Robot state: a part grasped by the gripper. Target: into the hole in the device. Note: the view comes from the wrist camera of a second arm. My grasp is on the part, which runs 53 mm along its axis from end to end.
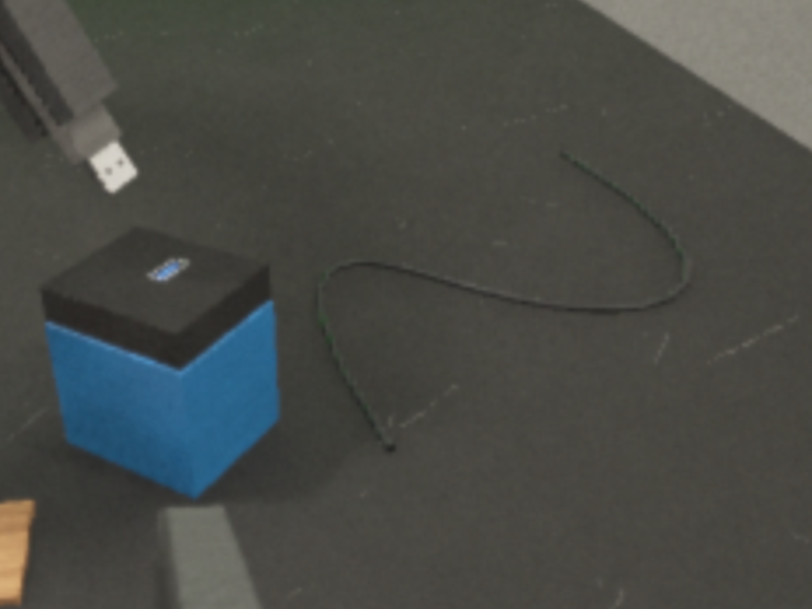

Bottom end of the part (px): [121, 185]
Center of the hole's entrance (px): [169, 269]
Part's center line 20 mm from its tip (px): [83, 128]
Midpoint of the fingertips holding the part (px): [74, 116]
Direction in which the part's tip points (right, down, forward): [0.53, 0.80, 0.29]
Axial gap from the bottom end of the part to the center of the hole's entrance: 29 mm
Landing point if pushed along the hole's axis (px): [133, 271]
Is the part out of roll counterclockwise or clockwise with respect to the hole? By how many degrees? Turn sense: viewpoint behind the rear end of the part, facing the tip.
Unclear from this view: probably between 31° clockwise and 10° counterclockwise. A closer look or another angle would help.
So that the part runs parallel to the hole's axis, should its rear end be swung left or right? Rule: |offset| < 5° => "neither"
Right
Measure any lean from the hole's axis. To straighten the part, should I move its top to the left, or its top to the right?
Top to the right
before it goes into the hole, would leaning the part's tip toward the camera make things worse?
yes
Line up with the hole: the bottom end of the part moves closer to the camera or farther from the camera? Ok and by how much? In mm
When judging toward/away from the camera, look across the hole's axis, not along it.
Can't tell exactly from this view: probably between 7 mm closer and 3 mm farther. I'd look again from closer, or from another side.
